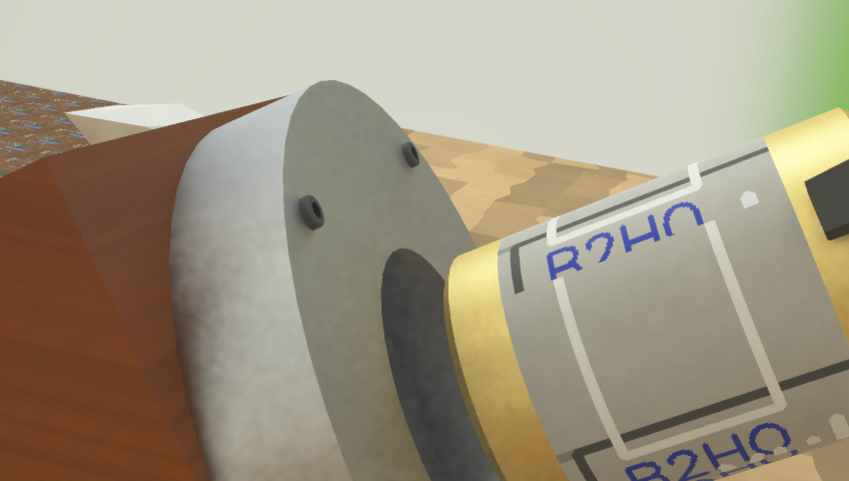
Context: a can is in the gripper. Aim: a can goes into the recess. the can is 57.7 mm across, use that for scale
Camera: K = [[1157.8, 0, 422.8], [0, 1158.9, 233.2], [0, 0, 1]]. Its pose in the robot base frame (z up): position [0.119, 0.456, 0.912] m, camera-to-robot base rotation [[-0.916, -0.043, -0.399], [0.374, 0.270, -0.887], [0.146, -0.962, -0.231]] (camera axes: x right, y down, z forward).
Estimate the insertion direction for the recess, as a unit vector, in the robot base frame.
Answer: [0.69, -0.48, -0.54]

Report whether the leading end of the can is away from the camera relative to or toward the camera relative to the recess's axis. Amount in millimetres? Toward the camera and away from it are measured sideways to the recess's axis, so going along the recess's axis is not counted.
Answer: Away, 8 mm

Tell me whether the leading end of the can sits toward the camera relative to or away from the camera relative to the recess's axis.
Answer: Away

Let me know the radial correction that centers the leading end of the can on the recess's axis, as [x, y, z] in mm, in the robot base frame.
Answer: [5.8, 5.1, 3.0]

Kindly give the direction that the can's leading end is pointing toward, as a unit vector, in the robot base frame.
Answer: [0.69, -0.48, -0.54]

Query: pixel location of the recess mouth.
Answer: (457, 399)

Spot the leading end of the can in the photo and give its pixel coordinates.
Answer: (501, 391)

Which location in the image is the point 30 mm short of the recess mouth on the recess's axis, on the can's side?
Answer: (599, 349)

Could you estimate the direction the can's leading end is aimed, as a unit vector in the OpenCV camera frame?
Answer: [-0.89, 0.36, 0.27]

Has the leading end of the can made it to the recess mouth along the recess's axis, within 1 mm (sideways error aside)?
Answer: No

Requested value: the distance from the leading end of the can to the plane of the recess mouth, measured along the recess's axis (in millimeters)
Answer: 7 mm

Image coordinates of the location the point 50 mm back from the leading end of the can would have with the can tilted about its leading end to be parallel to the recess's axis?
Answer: (740, 308)

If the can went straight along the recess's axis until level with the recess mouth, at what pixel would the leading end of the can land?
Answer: (470, 402)

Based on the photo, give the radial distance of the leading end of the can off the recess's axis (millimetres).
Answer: 8 mm
